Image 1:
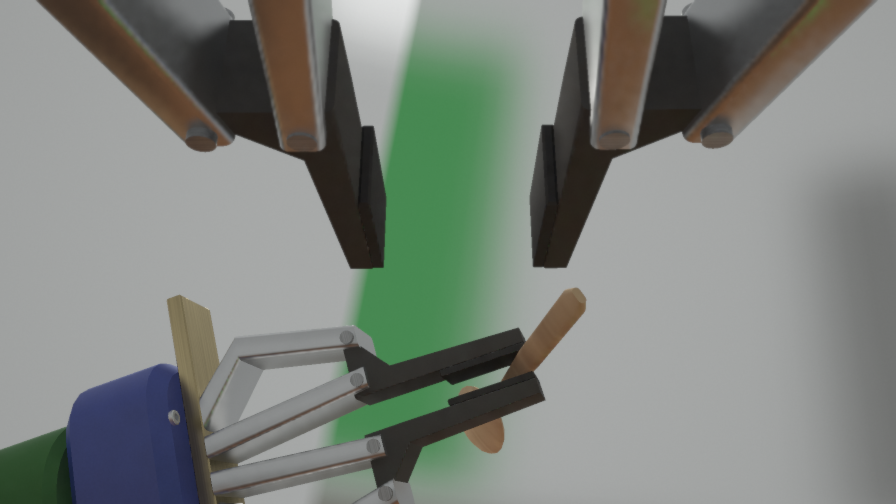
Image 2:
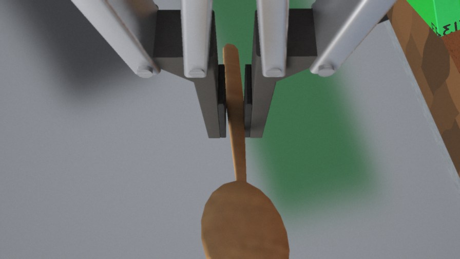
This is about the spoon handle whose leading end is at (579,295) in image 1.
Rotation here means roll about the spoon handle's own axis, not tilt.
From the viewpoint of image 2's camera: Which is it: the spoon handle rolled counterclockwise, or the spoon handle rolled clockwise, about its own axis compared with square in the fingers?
Clockwise

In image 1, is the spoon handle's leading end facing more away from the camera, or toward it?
Toward

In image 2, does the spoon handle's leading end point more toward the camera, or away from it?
Away
